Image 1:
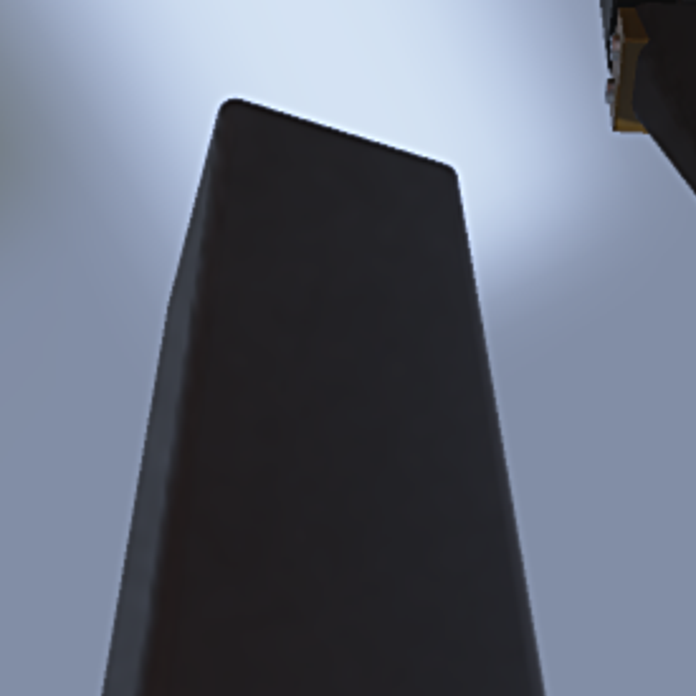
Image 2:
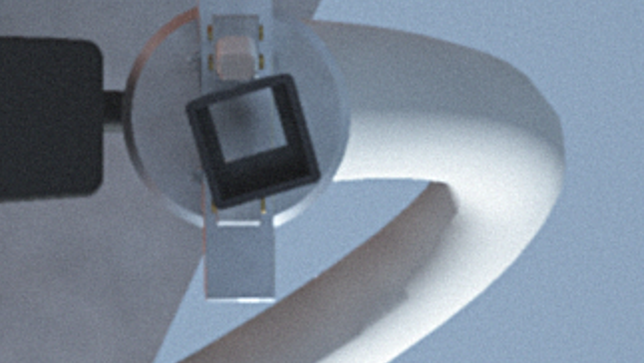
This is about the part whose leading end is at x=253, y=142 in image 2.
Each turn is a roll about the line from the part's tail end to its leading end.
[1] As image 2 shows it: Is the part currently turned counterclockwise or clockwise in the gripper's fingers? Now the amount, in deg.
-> 16° counterclockwise

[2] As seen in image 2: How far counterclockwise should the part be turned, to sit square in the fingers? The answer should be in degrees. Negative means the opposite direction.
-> -16
